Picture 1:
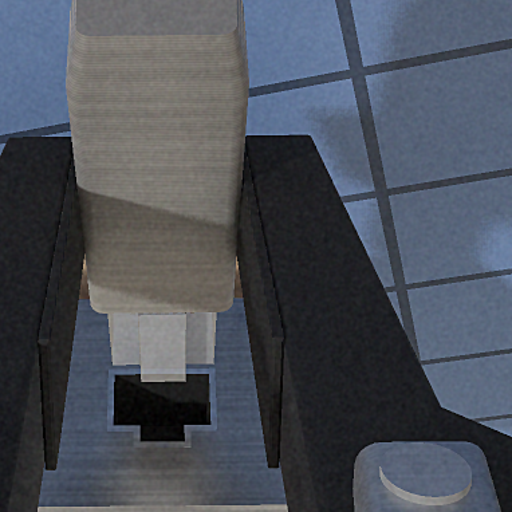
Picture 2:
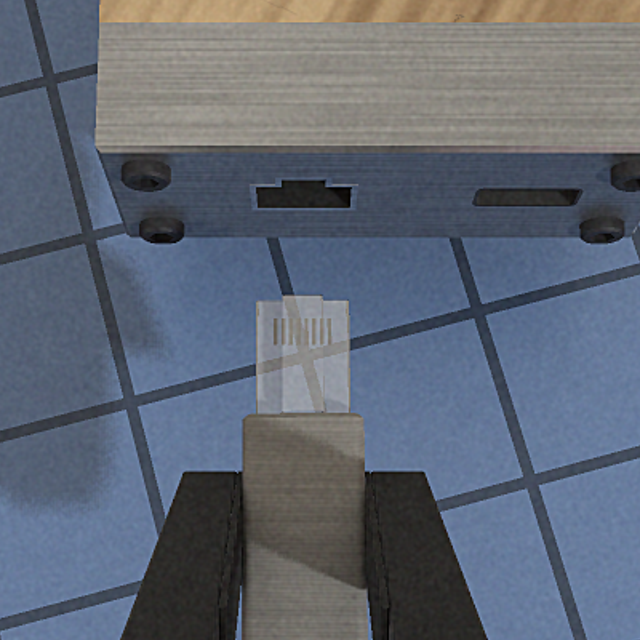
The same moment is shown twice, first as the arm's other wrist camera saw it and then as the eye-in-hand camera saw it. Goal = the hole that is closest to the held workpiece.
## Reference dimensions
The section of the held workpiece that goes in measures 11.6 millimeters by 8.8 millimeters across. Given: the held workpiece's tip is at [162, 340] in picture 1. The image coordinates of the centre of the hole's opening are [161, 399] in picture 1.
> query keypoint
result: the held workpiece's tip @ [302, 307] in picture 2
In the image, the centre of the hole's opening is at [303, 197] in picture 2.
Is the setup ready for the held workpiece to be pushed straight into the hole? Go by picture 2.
Yes. It's lined up and straight, so slide it straight in.
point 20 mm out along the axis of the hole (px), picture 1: [161, 317]
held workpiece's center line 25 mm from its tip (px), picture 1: [160, 213]
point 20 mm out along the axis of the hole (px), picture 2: [303, 346]
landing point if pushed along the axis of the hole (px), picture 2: [302, 197]
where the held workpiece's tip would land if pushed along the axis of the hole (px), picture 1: [163, 399]
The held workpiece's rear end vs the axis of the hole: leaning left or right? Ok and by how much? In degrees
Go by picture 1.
left, 0.4°
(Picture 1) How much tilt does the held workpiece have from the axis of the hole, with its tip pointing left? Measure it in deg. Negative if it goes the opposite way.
-0.4
